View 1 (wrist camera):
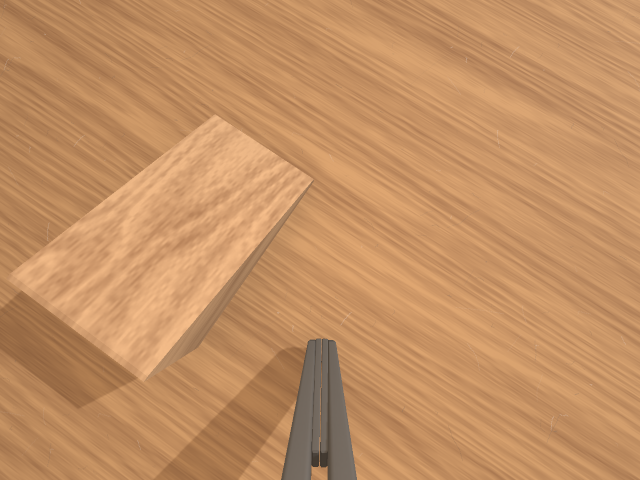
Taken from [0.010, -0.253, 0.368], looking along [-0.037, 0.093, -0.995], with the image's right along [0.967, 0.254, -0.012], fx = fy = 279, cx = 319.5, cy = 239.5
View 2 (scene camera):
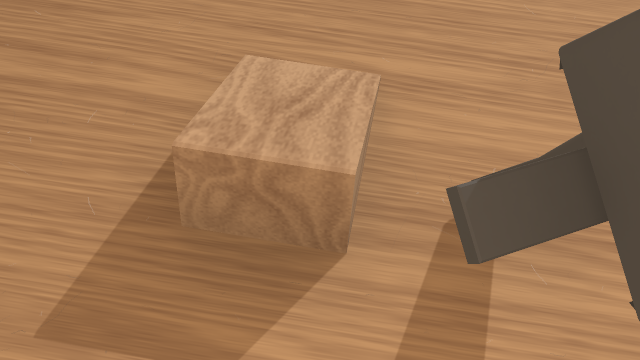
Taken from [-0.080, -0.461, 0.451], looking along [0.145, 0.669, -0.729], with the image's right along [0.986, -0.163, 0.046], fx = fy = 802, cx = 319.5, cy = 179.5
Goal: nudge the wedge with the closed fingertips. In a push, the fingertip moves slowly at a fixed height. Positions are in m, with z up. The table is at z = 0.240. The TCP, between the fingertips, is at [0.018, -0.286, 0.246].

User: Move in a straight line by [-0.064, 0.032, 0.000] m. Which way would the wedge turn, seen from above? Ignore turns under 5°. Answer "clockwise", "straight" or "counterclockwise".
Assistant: counterclockwise
